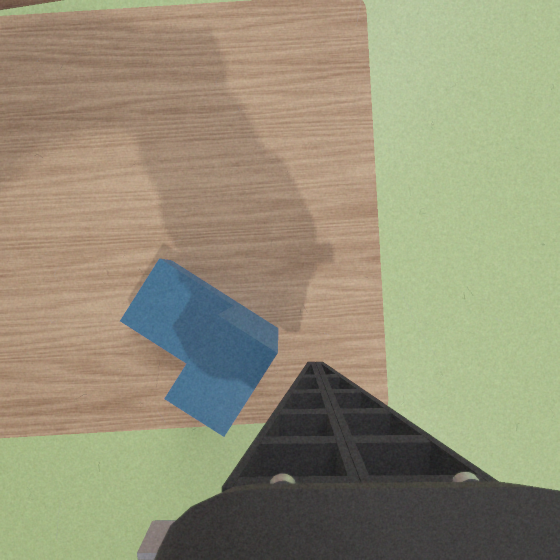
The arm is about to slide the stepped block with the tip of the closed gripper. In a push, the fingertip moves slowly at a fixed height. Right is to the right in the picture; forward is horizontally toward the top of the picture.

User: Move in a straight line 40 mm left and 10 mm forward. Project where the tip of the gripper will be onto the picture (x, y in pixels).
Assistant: [235, 353]

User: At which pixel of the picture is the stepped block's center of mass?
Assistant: [213, 339]

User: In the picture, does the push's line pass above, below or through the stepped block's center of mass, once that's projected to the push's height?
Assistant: Through it

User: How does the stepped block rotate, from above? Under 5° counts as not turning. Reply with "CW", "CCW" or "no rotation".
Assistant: no rotation

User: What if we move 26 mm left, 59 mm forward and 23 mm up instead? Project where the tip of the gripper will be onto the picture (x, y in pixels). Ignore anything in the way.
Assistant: [258, 251]

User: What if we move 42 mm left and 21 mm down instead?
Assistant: [240, 357]
